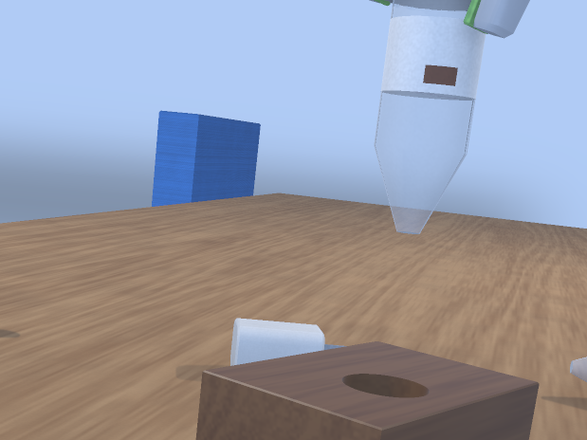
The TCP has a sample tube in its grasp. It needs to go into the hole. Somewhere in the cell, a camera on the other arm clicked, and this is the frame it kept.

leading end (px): (408, 232)
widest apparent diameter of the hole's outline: 88 px
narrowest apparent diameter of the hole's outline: 21 px
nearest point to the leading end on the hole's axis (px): (408, 228)
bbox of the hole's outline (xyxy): [341, 373, 429, 397]
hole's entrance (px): (385, 385)
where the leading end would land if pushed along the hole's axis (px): (384, 396)
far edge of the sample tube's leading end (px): (408, 231)
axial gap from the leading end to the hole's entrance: 43.5 mm
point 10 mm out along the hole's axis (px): (390, 350)
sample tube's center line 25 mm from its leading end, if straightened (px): (422, 131)
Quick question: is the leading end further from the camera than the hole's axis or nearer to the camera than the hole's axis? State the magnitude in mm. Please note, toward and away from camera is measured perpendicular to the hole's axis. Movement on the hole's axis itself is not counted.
13.1 mm nearer
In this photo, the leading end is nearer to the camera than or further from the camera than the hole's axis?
nearer
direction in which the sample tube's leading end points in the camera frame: [-0.09, 0.97, 0.24]
